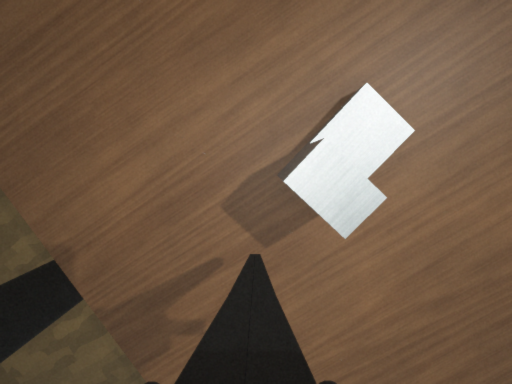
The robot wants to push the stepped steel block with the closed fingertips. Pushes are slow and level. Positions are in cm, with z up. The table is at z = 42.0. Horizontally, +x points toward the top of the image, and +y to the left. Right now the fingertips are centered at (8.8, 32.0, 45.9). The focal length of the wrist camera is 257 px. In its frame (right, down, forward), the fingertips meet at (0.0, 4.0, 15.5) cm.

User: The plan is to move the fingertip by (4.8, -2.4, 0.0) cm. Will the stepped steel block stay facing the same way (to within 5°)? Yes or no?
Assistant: No
